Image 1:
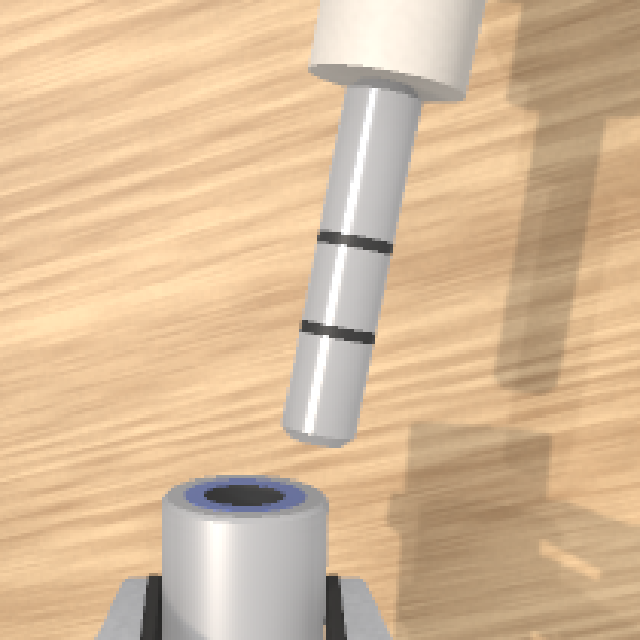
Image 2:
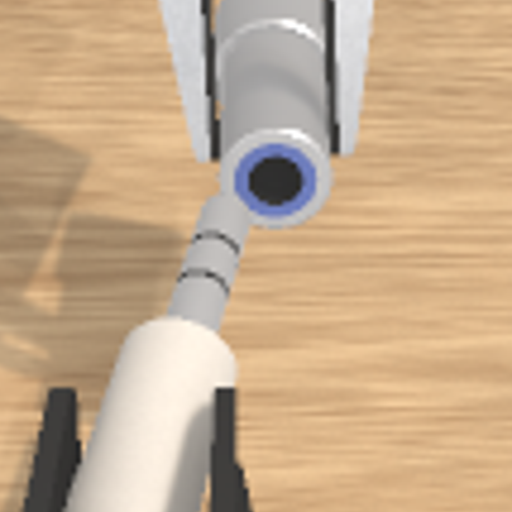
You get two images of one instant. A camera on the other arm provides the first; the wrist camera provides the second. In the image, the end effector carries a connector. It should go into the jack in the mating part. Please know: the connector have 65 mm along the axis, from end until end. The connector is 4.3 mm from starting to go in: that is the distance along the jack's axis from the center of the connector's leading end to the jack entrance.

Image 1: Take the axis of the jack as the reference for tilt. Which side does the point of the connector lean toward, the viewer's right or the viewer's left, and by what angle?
The viewer's left, 10°
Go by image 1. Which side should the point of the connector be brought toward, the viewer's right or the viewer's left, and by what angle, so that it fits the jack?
The viewer's right, 10°
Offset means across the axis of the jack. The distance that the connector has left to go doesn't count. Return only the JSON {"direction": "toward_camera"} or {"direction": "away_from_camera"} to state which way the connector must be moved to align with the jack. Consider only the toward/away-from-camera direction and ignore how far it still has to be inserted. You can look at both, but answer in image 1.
{"direction": "toward_camera"}
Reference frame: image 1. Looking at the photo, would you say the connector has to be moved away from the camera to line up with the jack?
No
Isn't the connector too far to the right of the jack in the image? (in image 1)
Yes
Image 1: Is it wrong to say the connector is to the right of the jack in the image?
No
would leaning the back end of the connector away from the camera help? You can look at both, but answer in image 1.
no
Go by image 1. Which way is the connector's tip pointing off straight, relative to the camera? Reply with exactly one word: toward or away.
toward
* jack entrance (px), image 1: (244, 495)
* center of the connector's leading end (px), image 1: (315, 442)
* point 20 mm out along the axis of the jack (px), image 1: (247, 256)
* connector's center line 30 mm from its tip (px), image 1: (386, 83)
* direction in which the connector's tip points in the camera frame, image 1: [-0.18, 0.97, 0.15]
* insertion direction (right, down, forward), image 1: [-0.01, 0.96, 0.26]
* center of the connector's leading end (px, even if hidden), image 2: (227, 211)
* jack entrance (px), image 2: (275, 180)
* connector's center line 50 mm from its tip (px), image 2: (139, 489)
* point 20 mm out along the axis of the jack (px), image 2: (276, 260)
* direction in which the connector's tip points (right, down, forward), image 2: [0.17, -0.57, 0.80]
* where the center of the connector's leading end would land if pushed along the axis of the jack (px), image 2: (228, 194)
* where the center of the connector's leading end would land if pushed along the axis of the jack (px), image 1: (314, 490)
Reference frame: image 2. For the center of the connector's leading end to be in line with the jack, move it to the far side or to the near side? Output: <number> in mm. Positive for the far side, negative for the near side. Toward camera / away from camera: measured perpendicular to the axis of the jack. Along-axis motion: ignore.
-2.0
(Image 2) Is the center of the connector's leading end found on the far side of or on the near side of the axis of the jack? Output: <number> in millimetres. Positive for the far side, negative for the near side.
2.0
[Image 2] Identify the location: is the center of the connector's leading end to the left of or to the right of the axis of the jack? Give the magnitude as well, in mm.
left, 5.9 mm
